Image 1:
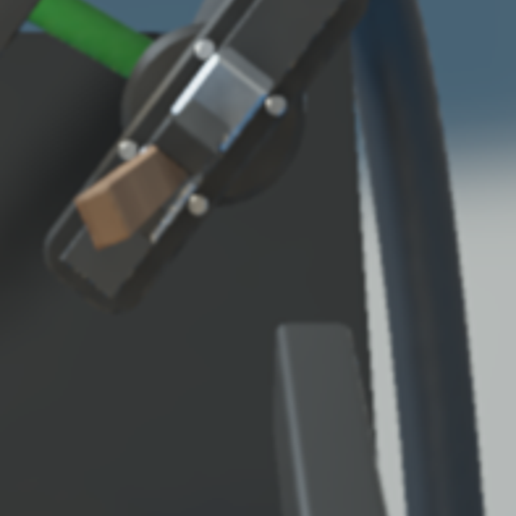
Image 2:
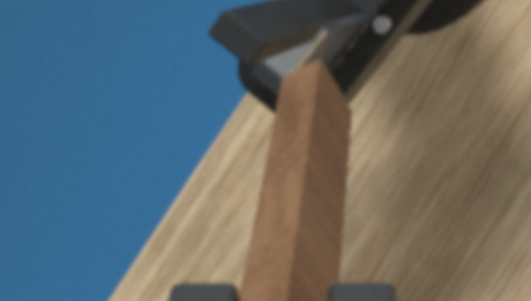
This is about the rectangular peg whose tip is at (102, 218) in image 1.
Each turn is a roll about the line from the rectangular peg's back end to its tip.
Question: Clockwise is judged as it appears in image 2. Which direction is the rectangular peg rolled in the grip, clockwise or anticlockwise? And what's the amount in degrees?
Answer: anticlockwise, 28.5°
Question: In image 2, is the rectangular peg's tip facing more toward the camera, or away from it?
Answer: away
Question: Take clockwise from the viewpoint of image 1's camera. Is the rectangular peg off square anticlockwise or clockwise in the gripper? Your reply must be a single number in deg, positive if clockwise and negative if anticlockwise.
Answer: 28.5
